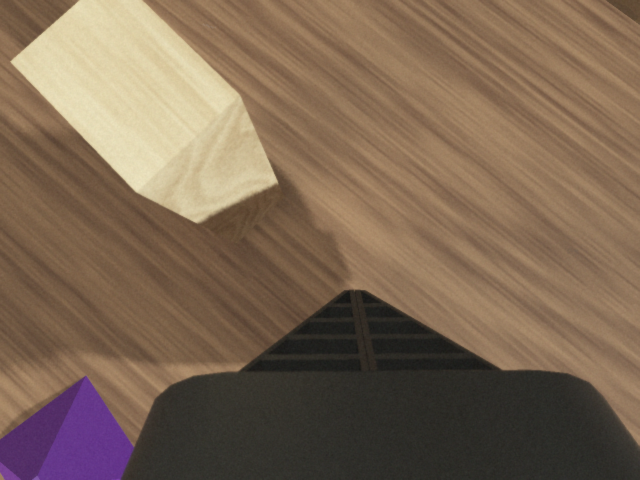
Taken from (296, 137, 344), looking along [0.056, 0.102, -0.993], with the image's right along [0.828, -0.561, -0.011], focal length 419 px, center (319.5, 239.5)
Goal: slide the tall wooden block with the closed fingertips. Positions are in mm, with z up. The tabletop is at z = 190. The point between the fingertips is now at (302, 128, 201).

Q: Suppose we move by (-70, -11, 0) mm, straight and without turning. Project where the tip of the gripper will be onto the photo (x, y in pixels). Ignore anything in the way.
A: (197, 450)

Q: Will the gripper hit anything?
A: No

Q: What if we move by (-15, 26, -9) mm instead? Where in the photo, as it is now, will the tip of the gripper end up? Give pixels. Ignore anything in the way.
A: (277, 264)
